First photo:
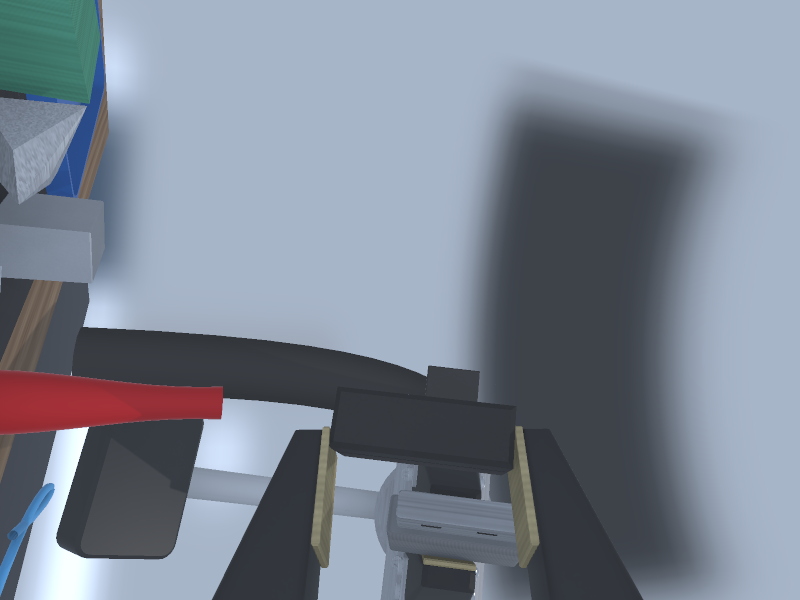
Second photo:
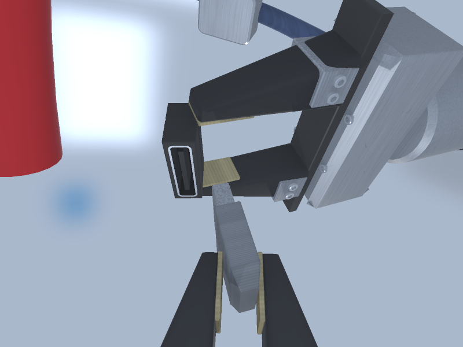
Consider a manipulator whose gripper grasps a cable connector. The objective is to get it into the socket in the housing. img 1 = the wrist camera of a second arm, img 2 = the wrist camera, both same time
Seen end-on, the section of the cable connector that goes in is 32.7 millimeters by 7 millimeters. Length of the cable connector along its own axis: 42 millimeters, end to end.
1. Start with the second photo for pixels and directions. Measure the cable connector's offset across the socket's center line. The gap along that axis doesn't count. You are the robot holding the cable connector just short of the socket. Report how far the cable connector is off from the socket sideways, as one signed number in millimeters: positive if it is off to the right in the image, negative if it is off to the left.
+16.5 mm

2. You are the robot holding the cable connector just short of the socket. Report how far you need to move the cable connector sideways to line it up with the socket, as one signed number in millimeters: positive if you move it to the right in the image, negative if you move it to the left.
-16.5 mm

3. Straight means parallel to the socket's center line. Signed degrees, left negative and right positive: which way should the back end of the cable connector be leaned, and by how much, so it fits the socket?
-13.8°

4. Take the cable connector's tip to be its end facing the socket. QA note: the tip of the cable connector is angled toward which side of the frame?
Left

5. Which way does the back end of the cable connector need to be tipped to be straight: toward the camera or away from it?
The back end needs to be tipped away from the camera.

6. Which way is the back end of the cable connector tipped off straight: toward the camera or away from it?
The back end is tipped toward the camera.

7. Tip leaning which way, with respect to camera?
Away from the camera.

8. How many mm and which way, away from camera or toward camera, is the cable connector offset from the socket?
9.3 mm away from the camera.
